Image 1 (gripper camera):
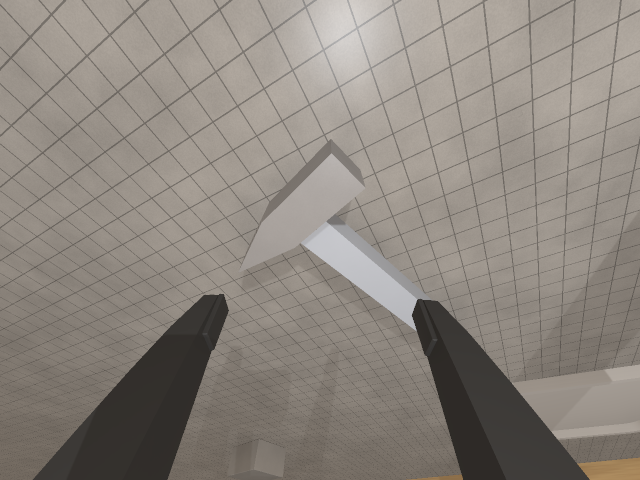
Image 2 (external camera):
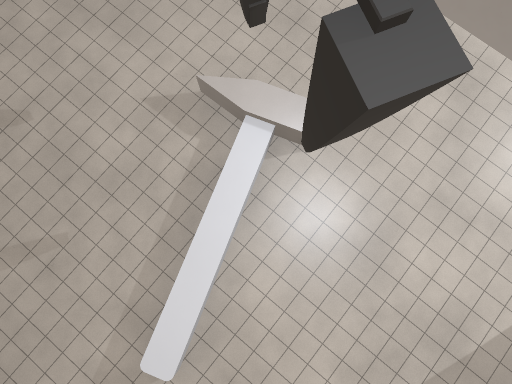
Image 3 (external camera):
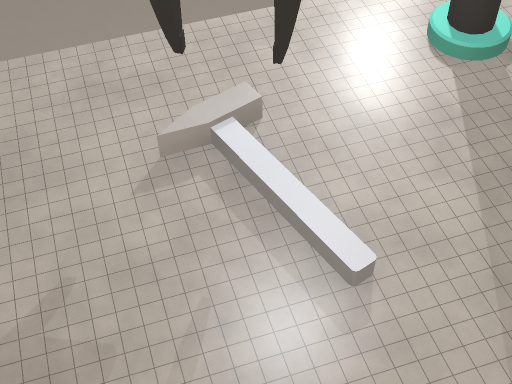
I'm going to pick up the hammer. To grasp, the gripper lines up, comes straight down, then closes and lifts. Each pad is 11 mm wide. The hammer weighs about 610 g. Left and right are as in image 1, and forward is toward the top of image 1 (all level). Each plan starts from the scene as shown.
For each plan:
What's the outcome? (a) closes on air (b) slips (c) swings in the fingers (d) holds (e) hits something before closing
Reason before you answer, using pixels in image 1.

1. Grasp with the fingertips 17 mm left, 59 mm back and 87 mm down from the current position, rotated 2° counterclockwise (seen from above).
Open fingertips: (253, 268) and (349, 267)
Their height above the table: 7 mm
Way in: a finger hits the hammer at (351, 281).
Answer: e

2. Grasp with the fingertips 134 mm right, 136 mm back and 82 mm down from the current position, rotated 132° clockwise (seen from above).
Open fingertips: (421, 346) and (496, 312)
Their height above the table: 11 mm
Way in: clear.
The fingers overlap it by 10 mm from their tips.
Width at the pads: 25 mm
Once gripped, the pads press on it head-on.
Weight: about 610 g
Center of mass: (312, 219), 191 mm horizontally from the middle of where it's gripped
That's more twist than the pads can resist.
Answer: c

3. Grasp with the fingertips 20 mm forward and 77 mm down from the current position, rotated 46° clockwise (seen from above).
Open fingertips: (272, 137) and (362, 226)
Their height above the table: 17 mm
Way in: clear.
The fingers overlap it by 12 mm from their tips.
Width at the pads: 28 mm
Once gripped, the pads press on it head-on.
Weight: about 610 g
Center of mass: (312, 219), 27 mm horizontally from the middle of where it's gripped
The pads can hold that.
Answer: d
